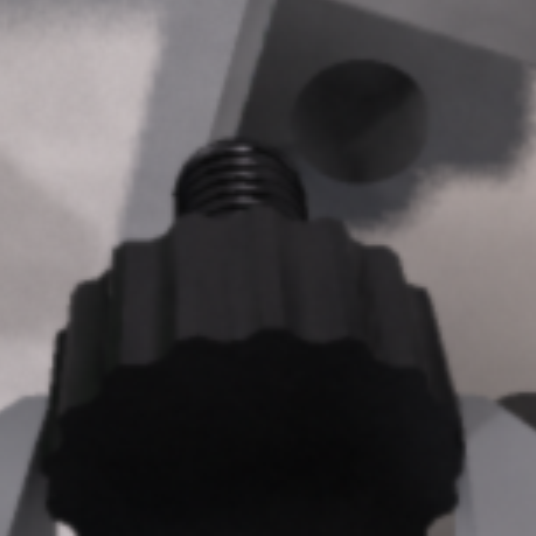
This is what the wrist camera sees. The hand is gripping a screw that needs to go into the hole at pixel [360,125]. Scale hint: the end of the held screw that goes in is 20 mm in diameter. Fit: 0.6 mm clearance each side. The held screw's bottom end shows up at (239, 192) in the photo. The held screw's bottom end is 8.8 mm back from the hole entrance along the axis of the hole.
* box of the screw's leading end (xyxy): [178, 139, 298, 241]
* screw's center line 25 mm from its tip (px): (246, 300)
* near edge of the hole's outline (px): (367, 59)
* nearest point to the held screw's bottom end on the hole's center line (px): (361, 158)
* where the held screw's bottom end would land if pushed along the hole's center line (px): (242, 159)
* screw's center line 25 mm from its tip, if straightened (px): (226, 302)
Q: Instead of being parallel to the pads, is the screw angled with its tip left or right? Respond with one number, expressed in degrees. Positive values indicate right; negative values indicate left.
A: -6
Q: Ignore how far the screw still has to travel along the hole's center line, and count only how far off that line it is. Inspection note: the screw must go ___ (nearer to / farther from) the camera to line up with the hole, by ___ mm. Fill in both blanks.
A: Nearer to, 7.2 mm
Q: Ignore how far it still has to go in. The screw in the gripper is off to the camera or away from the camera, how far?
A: Away from the camera, 7.2 mm.
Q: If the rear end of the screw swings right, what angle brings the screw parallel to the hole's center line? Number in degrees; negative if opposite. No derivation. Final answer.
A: -6
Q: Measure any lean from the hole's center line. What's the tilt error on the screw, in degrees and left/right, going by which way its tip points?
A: 6° left
